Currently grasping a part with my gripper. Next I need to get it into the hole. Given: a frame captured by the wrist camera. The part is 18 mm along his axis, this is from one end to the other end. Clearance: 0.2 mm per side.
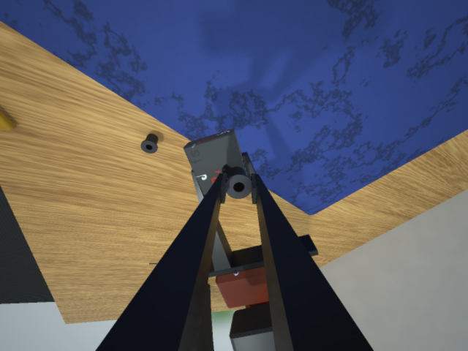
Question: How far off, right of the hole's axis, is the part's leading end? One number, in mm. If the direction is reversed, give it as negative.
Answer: 4
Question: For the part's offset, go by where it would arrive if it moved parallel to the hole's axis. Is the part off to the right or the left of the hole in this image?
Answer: The right
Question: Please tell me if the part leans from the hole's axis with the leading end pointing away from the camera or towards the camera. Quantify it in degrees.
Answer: 0 degrees
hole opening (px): [230, 171]
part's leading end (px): [236, 174]
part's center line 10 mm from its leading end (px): [237, 181]
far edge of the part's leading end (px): [236, 182]
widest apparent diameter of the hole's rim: 17 px
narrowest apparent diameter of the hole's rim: 16 px
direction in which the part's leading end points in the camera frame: [-0.08, -0.41, 0.91]
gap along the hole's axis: 6 mm
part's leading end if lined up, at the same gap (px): [230, 174]
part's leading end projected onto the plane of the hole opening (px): [236, 171]
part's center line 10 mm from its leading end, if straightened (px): [236, 181]
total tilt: 5 degrees
